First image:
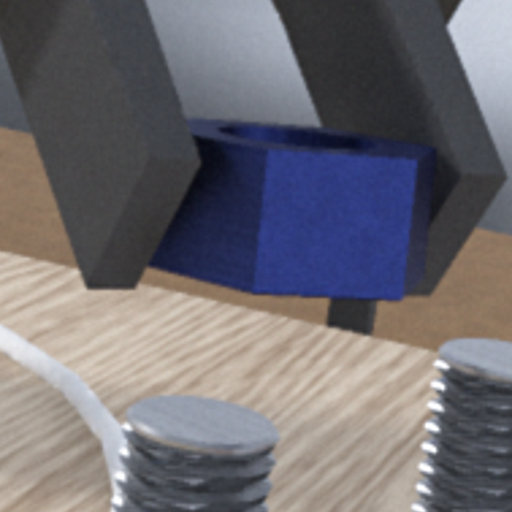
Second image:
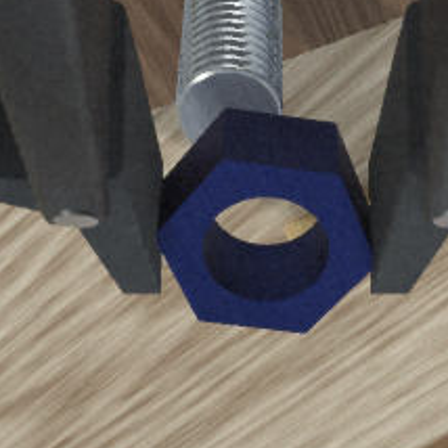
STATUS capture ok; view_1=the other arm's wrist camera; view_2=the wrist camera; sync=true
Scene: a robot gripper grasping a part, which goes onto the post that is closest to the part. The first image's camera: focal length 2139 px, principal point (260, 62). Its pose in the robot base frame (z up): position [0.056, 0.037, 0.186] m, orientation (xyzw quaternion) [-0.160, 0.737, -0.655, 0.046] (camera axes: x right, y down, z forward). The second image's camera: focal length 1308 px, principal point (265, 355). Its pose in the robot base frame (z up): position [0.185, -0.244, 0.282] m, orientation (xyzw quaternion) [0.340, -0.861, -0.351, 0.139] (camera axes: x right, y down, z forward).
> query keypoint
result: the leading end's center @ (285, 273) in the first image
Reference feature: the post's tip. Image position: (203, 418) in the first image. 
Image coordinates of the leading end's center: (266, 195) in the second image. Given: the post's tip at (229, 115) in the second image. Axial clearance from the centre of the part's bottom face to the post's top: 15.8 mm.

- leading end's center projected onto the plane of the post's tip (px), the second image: (266, 129)
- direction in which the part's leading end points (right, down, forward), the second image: [0.00, -0.63, 0.77]

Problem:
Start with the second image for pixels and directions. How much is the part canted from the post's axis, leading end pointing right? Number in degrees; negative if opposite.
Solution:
0
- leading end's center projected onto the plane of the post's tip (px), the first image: (262, 426)
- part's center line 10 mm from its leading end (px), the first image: (295, 173)
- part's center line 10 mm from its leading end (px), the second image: (266, 235)
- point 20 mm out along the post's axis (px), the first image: (231, 224)

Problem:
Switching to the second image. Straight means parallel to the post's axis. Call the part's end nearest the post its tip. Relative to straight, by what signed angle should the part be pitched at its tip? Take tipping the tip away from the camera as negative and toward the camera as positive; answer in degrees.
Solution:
+5°

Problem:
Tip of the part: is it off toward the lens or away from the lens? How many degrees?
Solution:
Away from the lens, 5°

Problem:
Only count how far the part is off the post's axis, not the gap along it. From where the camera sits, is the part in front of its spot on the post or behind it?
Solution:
behind

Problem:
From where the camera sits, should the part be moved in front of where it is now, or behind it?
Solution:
in front

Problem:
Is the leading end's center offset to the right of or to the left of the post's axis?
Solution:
right

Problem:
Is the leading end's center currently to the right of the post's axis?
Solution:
yes

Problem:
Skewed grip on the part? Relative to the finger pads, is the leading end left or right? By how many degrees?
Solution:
0°
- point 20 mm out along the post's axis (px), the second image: (226, 199)
